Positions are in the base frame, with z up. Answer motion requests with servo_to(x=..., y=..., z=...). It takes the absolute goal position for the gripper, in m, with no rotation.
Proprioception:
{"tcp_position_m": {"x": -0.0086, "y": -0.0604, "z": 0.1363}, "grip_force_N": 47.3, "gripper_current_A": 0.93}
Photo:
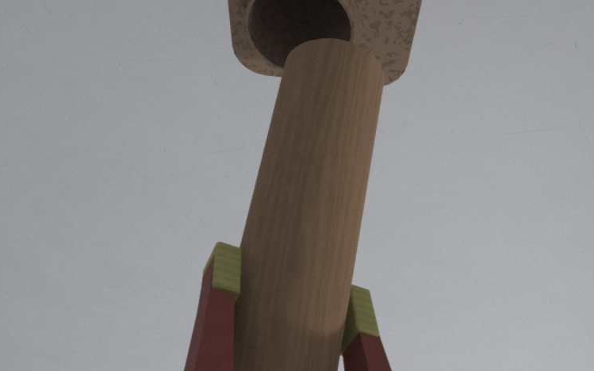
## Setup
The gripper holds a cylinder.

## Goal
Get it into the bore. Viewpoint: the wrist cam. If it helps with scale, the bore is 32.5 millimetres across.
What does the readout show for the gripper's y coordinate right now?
-0.0604 m

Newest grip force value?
47.3 N
